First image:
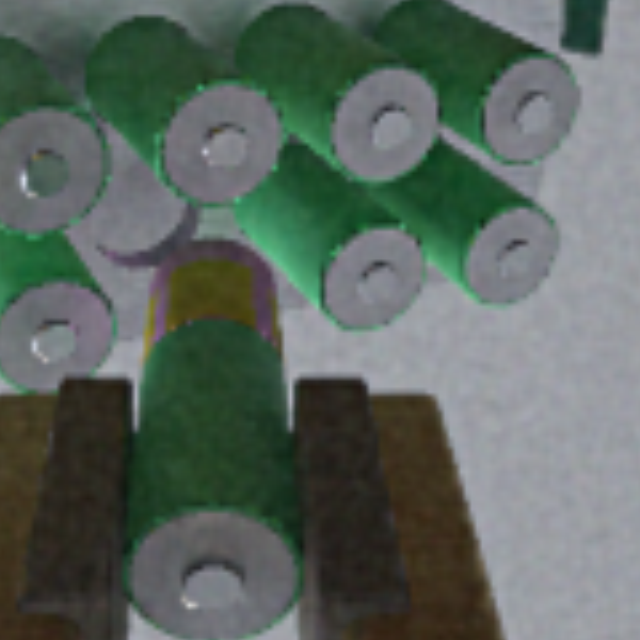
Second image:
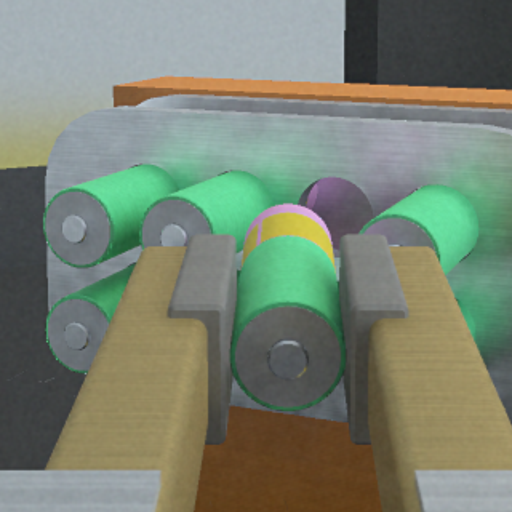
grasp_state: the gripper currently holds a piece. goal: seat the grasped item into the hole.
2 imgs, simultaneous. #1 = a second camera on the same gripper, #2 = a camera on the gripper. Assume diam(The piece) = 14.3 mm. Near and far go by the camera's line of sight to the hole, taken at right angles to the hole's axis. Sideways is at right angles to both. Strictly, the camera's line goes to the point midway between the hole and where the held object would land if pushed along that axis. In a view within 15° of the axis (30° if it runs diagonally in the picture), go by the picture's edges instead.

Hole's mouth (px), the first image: (146, 216)
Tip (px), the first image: (213, 295)
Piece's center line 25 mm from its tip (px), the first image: (213, 411)
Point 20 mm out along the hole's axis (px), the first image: (203, 284)
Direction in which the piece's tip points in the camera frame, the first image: [0.00, -0.57, 0.82]
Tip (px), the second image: (287, 246)
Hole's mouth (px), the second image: (334, 217)
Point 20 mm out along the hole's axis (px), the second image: (294, 240)
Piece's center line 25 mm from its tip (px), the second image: (287, 293)
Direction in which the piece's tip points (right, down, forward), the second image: [0.00, -0.17, 0.99]
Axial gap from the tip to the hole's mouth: 23.2 mm
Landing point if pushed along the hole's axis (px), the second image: (334, 218)
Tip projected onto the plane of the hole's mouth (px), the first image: (146, 214)

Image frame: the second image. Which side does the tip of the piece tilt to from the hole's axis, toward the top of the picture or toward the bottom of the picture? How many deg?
13.4° up

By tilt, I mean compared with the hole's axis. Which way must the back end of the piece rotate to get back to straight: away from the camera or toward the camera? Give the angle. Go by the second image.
Away from the camera, 16.9°

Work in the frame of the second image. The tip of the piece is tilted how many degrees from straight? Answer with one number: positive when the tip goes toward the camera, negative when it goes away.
-16.9°
